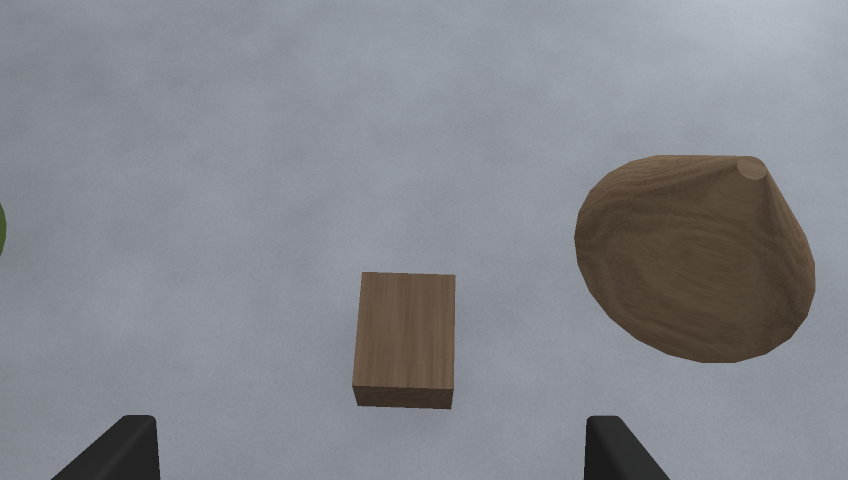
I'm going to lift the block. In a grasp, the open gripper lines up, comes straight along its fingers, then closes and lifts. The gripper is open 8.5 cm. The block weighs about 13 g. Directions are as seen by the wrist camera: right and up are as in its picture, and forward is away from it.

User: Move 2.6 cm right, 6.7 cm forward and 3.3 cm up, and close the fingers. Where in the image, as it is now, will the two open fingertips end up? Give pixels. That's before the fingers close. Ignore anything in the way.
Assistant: [332, 277] and [618, 278]

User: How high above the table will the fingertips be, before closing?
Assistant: 2.7 cm

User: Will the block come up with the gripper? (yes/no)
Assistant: no

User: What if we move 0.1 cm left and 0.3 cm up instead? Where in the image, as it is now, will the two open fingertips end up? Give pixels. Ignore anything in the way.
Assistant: [153, 449] and [578, 450]

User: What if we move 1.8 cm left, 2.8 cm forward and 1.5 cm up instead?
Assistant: [129, 363] and [482, 364]

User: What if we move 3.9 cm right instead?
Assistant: [355, 463] and [780, 463]
